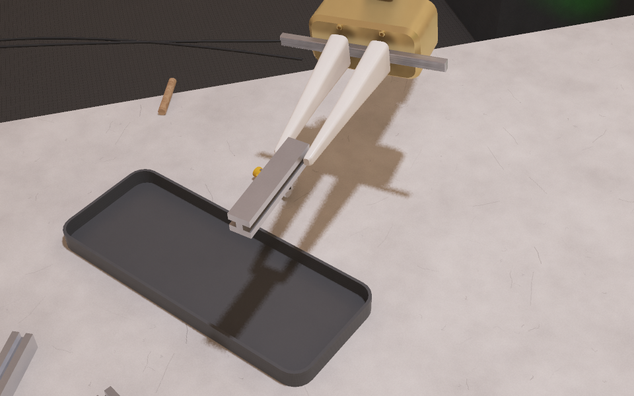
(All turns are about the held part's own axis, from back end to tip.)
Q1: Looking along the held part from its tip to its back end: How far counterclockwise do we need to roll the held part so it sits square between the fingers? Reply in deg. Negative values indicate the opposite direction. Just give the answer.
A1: 6
